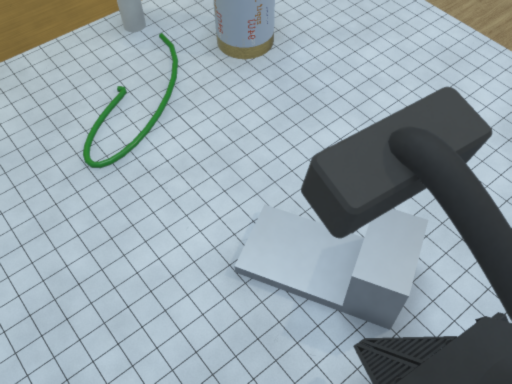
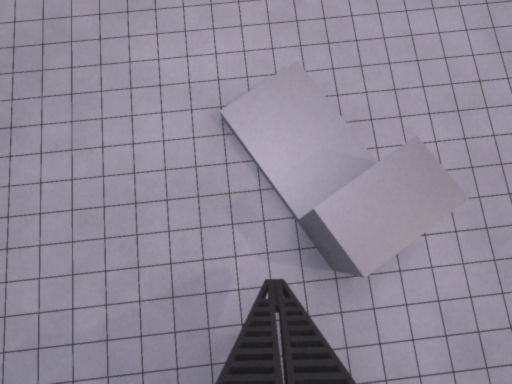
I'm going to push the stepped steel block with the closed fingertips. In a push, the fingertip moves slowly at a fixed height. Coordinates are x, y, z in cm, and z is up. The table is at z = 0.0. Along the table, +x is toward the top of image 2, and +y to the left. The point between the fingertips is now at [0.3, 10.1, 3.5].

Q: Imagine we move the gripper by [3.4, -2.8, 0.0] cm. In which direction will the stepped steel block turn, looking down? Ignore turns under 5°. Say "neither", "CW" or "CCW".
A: neither

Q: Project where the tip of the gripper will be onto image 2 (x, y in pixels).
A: [329, 213]

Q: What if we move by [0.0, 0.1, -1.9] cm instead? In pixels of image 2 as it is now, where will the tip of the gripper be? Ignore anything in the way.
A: [270, 279]

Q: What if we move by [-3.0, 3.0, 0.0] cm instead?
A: [210, 350]

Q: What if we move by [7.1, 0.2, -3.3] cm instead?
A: [267, 160]

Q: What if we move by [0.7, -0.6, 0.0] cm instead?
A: [286, 267]

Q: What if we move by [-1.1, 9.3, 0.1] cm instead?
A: [79, 307]

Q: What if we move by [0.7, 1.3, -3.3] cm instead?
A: [247, 265]
